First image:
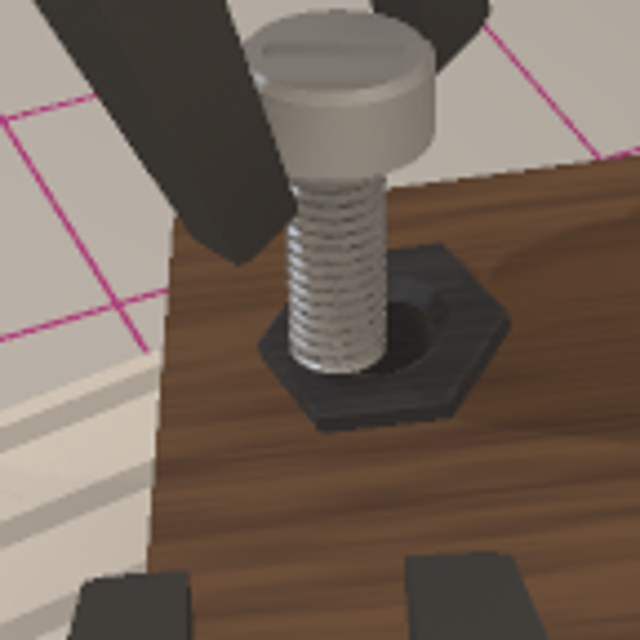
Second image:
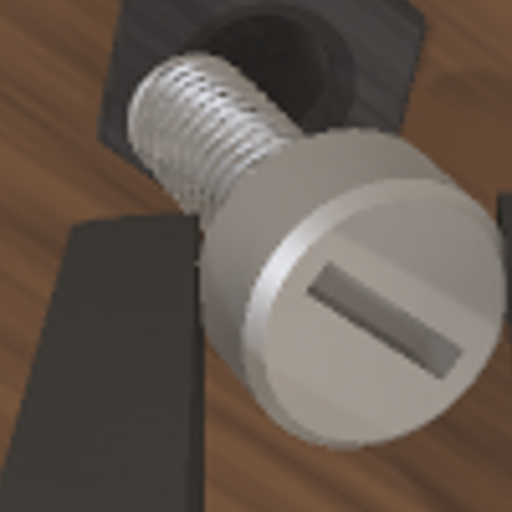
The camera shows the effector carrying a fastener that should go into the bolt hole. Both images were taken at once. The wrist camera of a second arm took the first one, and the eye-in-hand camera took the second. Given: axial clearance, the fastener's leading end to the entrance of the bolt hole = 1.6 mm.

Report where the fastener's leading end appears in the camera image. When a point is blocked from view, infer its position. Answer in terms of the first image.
[337, 348]

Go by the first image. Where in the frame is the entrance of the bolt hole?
[380, 325]

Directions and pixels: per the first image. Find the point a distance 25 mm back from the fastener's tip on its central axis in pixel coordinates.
[334, 74]

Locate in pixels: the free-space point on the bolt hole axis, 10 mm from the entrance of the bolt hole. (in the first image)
[359, 240]

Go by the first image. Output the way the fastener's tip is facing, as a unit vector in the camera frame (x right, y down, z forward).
[0.05, 0.85, 0.53]

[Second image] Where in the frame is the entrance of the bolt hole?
[263, 87]

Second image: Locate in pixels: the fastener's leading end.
[186, 112]

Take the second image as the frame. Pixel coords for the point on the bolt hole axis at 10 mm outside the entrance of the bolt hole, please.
[285, 170]

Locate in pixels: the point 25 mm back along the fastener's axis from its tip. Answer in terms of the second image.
[368, 302]

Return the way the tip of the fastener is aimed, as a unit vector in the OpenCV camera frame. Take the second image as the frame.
[-0.38, -0.30, 0.88]

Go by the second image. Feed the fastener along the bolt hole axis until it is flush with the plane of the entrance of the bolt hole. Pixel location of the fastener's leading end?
[183, 99]

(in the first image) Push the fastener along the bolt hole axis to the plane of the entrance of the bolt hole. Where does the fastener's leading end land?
[341, 361]

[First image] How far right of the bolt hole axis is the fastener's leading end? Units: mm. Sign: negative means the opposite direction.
-3.9

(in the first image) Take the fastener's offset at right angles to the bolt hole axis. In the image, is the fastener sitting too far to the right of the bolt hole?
No

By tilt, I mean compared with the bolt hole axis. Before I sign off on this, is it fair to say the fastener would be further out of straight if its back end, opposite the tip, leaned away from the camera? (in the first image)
Yes

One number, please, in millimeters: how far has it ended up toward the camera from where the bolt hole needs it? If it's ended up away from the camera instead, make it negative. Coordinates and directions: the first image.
+2.9 mm

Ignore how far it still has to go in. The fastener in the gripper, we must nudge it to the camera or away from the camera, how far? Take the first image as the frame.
Away from the camera, 2.9 mm.

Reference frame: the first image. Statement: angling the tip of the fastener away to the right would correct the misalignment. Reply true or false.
true

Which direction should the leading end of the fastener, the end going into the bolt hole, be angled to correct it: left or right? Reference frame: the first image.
right
